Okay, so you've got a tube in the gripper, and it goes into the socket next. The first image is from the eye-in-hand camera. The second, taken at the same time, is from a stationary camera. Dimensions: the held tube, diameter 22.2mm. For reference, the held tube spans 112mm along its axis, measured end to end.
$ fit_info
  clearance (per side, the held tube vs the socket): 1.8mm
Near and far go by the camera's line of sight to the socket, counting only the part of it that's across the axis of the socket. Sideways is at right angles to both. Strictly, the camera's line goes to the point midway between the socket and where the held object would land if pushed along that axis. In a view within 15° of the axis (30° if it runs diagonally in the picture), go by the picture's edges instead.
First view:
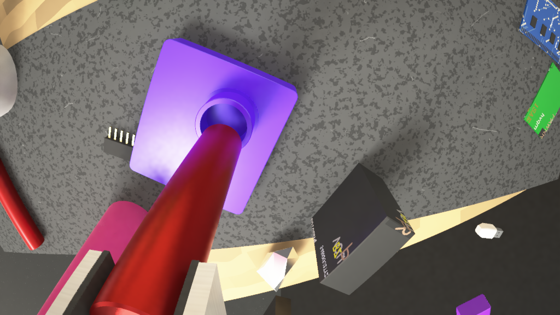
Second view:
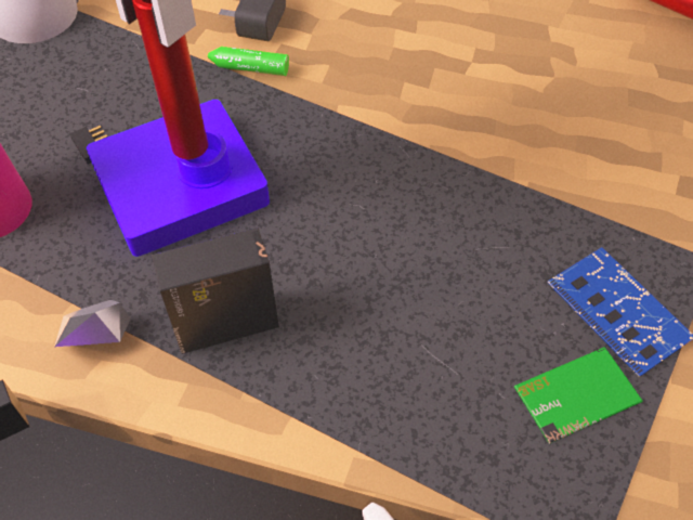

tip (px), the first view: [220, 144]
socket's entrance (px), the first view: [223, 127]
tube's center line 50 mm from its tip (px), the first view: [196, 193]
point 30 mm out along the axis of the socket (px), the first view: [211, 148]
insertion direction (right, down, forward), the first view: [0.00, -0.39, 0.92]
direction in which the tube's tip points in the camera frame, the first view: [0.00, -0.39, 0.92]
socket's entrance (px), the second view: [200, 147]
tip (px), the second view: [189, 145]
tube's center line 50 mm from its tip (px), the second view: [175, 84]
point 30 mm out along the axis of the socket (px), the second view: [192, 112]
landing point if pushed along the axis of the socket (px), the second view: [191, 153]
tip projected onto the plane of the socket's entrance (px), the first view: [223, 139]

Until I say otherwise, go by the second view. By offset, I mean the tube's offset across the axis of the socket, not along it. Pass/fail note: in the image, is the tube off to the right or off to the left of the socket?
Off to the left

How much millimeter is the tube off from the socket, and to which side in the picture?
6.0 mm to the left

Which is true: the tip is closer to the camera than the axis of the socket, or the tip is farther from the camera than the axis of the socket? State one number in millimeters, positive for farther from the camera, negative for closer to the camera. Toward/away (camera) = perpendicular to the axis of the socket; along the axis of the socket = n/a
-3.8

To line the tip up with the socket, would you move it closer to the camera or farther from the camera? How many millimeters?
farther, 3.8 mm

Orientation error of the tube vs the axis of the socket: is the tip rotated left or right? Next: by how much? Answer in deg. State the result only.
0 degrees
